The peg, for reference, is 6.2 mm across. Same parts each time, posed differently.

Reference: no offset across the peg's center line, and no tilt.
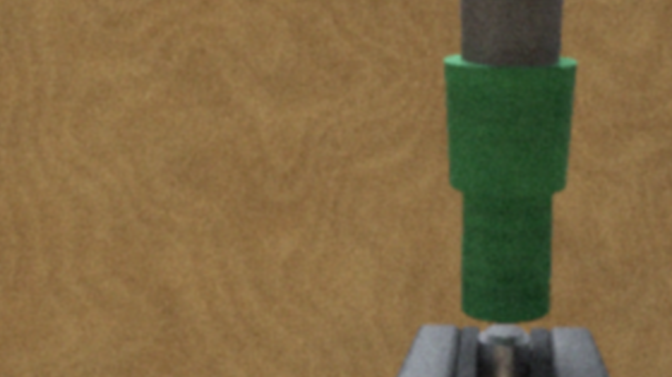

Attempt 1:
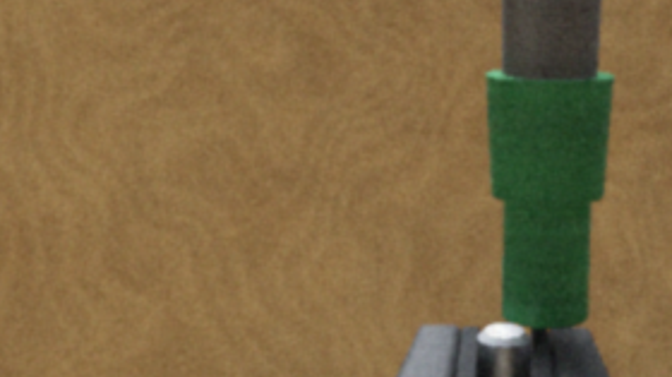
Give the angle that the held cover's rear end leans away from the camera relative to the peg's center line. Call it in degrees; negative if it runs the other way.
2

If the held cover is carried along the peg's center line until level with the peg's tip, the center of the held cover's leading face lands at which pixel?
(544, 319)

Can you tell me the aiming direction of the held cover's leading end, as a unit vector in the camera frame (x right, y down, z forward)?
[-0.01, 0.98, 0.22]
